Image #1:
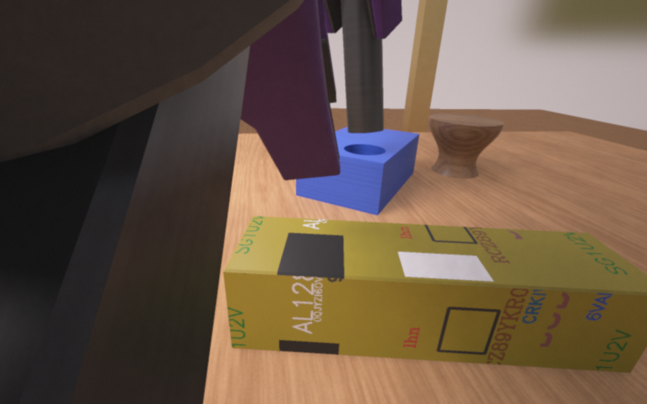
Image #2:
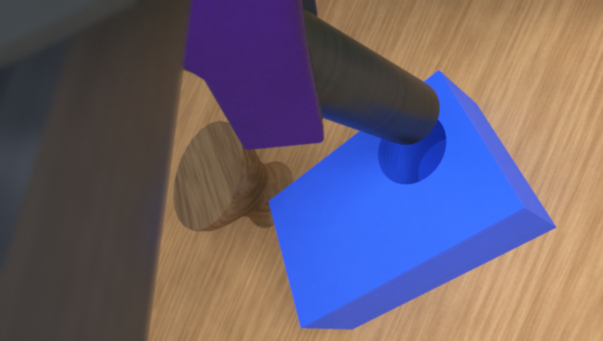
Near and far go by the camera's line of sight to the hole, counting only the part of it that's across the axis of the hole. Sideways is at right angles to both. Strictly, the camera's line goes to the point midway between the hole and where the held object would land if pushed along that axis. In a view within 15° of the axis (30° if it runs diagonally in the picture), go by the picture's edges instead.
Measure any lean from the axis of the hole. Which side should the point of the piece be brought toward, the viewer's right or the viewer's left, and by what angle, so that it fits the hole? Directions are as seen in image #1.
The viewer's left, 7.1°
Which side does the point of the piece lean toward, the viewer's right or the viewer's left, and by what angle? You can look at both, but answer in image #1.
The viewer's right, 7.1°
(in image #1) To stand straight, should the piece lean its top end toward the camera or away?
toward
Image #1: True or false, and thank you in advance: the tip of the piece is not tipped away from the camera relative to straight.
True
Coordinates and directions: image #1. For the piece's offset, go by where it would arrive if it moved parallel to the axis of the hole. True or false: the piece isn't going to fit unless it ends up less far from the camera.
False
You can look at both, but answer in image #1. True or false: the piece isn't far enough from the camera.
True
